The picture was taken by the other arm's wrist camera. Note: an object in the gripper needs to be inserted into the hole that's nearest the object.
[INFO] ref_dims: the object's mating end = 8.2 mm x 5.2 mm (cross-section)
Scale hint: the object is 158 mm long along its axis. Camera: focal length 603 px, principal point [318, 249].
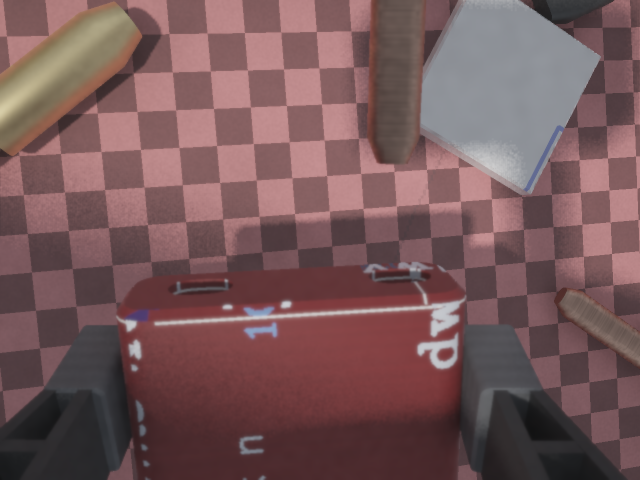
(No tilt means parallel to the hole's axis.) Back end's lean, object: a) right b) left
a
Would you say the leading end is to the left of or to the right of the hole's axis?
left
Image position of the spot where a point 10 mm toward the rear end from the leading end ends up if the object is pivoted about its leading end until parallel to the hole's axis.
[392, 98]
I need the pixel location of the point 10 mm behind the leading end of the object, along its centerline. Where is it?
[394, 98]
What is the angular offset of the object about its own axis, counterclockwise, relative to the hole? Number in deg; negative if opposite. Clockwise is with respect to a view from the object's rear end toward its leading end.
-10
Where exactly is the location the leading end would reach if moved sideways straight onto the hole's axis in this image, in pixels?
[401, 167]
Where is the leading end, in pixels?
[392, 163]
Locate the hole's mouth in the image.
[399, 275]
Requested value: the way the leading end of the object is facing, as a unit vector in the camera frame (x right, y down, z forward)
[-0.01, 0.96, 0.27]
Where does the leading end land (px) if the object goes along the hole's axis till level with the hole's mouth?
[391, 265]
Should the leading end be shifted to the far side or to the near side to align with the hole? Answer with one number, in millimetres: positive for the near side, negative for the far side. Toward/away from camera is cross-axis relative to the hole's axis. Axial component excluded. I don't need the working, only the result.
+5
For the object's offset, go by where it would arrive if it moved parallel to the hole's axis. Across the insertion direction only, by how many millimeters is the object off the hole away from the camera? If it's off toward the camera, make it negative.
+5 mm
